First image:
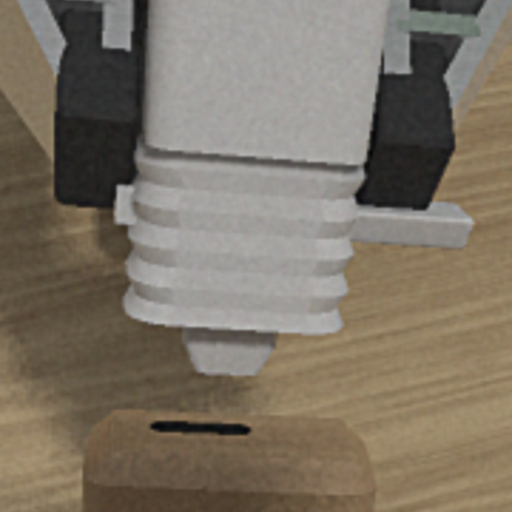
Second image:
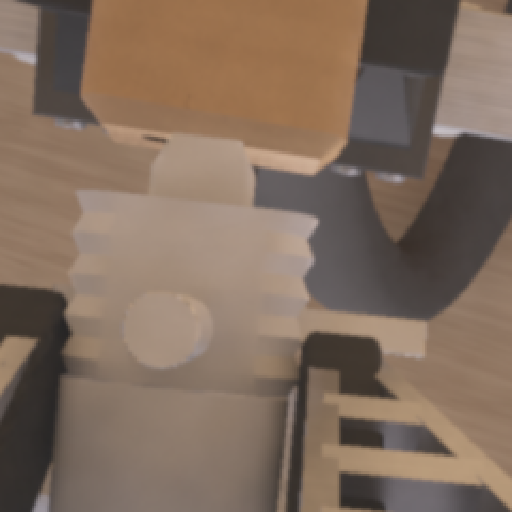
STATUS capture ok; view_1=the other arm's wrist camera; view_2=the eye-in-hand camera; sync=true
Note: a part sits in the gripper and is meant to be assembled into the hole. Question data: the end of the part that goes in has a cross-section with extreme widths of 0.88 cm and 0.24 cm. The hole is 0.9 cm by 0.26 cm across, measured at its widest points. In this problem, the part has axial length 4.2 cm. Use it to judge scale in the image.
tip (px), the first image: (226,371)
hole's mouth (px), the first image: (201,427)
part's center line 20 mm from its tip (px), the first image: (249,153)
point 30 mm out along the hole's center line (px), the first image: (219,58)
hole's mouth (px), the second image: (187,144)
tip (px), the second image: (207,138)
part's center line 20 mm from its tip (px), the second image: (184,371)
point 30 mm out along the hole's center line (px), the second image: (145,446)
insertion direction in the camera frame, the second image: [0.15, -0.99, -0.05]
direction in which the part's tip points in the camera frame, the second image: [0.11, -0.99, -0.05]
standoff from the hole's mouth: 1.2 mm
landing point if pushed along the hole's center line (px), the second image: (209,124)
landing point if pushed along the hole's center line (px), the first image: (225,383)

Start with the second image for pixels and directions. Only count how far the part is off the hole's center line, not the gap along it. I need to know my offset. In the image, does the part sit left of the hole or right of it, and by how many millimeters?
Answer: Right of it, 1.7 mm

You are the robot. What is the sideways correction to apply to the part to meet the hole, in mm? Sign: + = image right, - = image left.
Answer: -1.7 mm

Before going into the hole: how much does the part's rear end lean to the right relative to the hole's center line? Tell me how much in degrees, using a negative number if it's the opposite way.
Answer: 2.3

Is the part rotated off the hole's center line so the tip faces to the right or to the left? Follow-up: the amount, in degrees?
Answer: 2.3° left

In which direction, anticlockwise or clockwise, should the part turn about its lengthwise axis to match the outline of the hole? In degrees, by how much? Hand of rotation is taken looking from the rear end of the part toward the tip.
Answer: 3.9° clockwise

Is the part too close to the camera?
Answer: Yes.

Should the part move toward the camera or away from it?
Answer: away

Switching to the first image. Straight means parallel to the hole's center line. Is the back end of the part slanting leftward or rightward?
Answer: It slants rightward.
